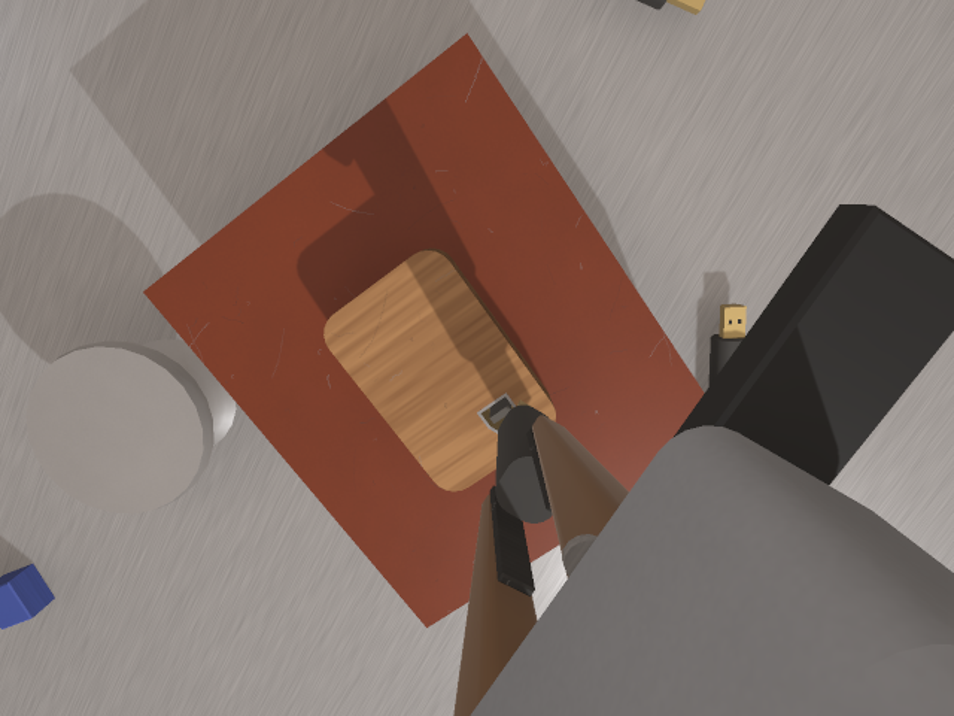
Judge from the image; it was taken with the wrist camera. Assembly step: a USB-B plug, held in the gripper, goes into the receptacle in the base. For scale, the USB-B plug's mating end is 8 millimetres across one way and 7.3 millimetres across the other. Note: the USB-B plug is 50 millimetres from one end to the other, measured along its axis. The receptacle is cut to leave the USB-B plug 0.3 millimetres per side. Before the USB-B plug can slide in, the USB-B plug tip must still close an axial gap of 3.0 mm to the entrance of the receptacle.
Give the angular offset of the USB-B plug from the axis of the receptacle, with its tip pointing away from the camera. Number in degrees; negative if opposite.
3

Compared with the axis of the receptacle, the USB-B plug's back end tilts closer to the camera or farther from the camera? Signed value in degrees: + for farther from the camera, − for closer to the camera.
-3

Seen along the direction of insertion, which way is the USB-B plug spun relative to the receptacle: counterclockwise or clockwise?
It's spun counterclockwise.

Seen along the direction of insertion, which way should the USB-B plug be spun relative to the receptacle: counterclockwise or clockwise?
It should be spun clockwise.

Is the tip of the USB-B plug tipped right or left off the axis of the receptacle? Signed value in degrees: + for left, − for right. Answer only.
-2

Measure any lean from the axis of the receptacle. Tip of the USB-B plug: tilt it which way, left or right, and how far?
2° to the left

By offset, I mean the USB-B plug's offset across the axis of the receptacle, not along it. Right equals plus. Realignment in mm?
-6.4 mm

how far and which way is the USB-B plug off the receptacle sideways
6.4 mm right
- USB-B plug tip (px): x=524, y=418
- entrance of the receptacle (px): x=501, y=415
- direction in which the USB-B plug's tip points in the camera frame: [0.05, -0.18, 0.98]
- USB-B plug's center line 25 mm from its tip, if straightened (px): x=531, y=452
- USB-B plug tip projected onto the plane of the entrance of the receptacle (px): x=523, y=414
